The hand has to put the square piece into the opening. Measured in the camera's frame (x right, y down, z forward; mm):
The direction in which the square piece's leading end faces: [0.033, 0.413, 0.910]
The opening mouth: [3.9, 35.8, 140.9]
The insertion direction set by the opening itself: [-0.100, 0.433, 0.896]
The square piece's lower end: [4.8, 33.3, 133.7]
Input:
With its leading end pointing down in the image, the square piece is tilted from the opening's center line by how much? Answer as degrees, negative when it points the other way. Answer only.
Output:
-1
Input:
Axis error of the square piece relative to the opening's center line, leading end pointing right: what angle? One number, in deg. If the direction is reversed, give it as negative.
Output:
+8
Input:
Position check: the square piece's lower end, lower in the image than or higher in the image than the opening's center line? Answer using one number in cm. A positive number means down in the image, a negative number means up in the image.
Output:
+0.1
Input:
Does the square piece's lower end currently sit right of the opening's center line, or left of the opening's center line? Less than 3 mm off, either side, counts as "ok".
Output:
ok
